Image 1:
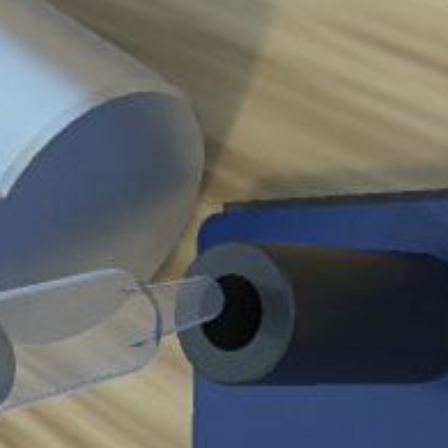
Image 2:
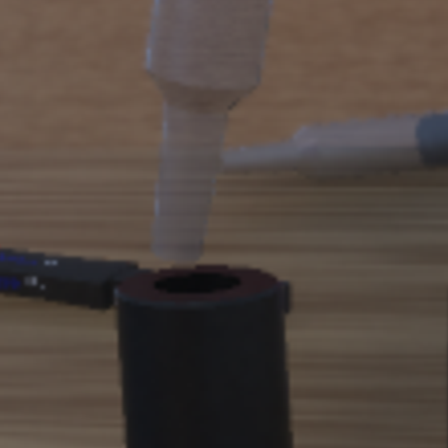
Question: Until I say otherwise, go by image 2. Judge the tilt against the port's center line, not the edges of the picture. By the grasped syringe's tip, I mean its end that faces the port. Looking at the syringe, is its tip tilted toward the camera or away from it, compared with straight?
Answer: away
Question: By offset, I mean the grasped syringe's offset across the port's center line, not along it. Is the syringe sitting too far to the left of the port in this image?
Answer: Yes
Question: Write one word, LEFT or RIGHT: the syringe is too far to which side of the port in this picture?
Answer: LEFT
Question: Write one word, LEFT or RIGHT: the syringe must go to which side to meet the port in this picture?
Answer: RIGHT
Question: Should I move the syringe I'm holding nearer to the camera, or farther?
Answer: I should move it nearer.
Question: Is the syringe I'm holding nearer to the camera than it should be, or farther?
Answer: It's farther than it should be.
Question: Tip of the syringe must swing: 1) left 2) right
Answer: 2
